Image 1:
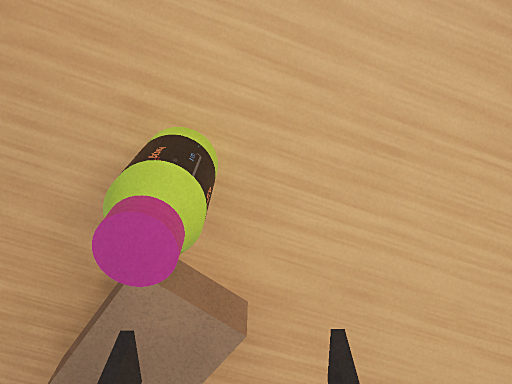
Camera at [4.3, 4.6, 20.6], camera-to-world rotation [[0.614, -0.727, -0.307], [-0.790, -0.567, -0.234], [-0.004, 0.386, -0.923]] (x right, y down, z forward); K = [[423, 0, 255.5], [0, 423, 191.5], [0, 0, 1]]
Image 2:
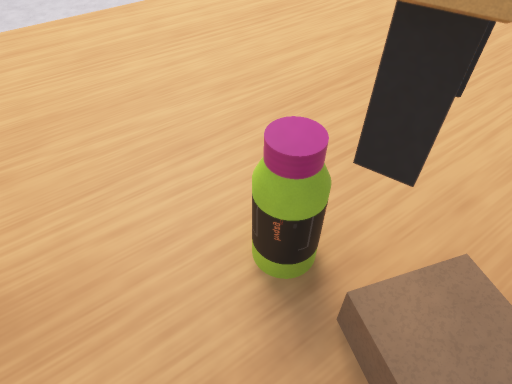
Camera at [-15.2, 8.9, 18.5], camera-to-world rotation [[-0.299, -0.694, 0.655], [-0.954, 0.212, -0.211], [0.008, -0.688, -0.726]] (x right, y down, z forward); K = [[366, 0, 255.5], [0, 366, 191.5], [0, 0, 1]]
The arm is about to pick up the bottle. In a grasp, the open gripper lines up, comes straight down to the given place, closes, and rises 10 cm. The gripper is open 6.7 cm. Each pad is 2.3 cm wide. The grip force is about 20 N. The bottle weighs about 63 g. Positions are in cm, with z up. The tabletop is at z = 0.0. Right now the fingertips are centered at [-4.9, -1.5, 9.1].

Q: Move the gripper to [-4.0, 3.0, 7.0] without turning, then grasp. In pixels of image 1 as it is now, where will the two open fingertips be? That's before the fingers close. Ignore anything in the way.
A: [61, 239] and [243, 237]

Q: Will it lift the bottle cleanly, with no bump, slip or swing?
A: Yes.
